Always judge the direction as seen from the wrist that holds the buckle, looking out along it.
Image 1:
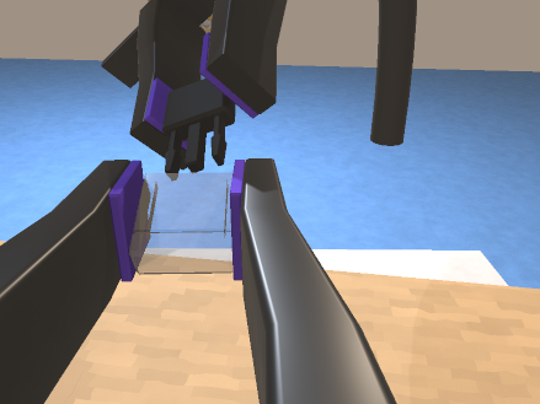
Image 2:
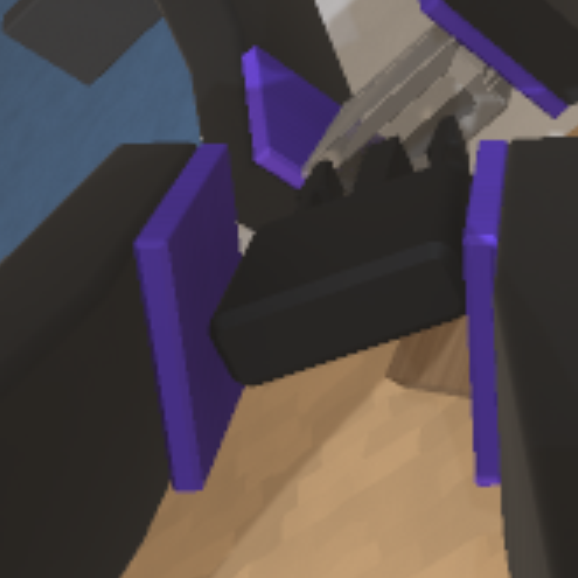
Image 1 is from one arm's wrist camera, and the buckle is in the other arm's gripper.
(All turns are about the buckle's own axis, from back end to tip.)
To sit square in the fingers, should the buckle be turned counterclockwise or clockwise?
Clockwise
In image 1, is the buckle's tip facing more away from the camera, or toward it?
Toward
